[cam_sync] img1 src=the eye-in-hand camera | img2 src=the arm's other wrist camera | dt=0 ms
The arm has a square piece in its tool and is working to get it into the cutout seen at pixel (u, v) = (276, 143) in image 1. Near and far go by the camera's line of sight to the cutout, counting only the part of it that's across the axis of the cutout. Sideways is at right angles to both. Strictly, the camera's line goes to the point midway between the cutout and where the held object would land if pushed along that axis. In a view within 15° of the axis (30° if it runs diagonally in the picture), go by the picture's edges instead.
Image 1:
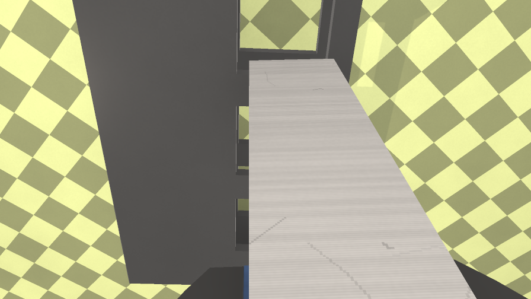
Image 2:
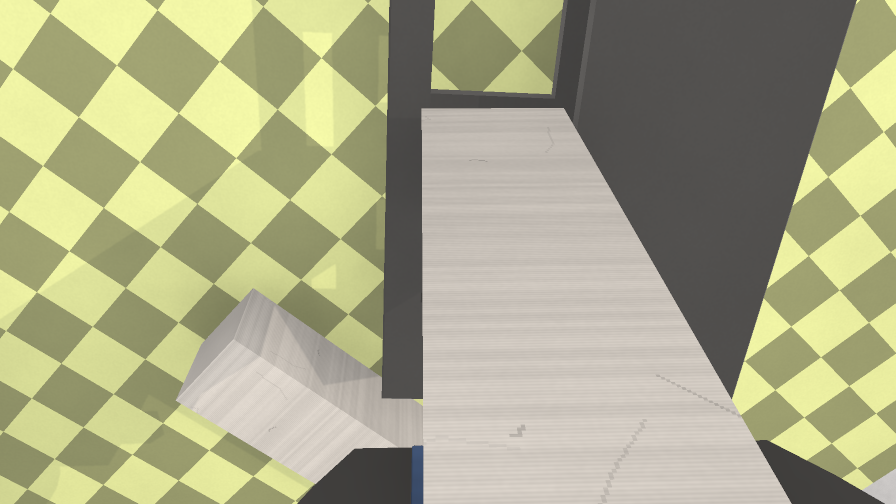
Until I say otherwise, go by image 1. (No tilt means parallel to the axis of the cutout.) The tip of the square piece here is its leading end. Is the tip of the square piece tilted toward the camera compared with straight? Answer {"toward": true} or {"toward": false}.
{"toward": false}
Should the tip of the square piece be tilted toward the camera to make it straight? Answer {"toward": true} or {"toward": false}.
{"toward": true}
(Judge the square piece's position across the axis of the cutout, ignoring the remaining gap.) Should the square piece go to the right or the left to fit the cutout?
It should go to the left.
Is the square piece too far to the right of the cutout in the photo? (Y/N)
Y
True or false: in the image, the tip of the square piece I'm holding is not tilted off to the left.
False
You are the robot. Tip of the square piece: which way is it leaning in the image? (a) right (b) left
b
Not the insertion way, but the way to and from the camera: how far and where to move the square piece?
23 mm farther from the camera
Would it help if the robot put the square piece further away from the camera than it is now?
Yes
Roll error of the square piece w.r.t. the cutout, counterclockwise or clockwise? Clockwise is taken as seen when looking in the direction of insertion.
Counterclockwise
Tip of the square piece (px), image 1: (290, 99)
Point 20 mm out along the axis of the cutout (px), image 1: (278, 173)
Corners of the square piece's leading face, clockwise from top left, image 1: (249, 60), (333, 58), (328, 133), (251, 135)
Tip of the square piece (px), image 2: (490, 174)
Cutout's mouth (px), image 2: (511, 48)
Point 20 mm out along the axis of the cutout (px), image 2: (527, 70)
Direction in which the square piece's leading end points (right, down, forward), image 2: [-0.03, -0.50, 0.87]
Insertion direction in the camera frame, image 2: [-0.05, -0.46, 0.89]
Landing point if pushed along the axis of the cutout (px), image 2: (485, 159)
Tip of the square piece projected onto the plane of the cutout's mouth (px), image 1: (289, 88)
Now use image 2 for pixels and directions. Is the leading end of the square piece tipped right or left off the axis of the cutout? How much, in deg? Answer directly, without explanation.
Right, 2.3°
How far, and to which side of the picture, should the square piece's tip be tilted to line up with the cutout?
2.3° to the left
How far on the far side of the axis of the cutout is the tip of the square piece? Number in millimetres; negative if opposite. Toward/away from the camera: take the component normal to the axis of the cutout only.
+19
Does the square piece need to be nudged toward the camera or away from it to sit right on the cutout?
Toward it
